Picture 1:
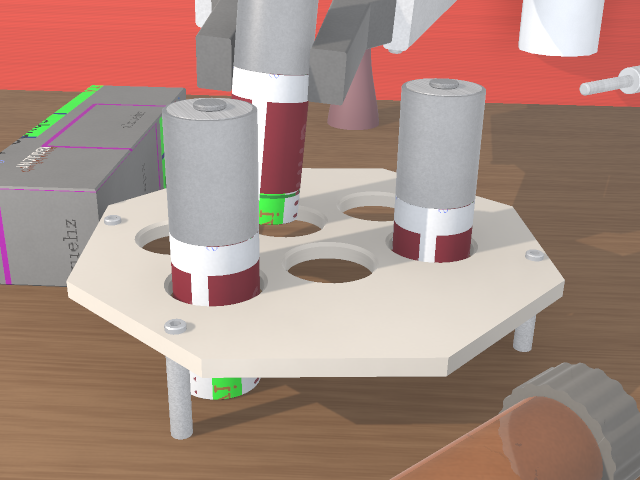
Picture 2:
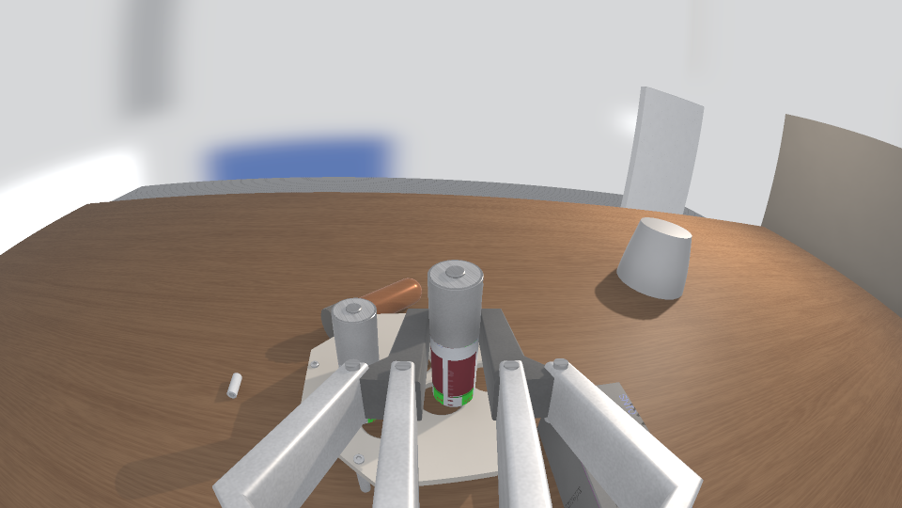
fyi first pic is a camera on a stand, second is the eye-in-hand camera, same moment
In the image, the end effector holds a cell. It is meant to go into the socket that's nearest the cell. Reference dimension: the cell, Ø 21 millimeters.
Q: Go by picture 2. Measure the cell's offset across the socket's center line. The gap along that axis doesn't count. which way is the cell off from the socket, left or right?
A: right
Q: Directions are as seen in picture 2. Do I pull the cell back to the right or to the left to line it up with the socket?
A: left
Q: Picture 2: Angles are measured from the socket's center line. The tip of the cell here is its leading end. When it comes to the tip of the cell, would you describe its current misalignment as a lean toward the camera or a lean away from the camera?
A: Away
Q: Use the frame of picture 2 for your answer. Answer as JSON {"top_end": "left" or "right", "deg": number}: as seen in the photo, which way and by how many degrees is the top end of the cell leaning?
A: {"top_end": "left", "deg": 4}
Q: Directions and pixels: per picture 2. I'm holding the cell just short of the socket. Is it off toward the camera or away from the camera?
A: It's off away from the camera.
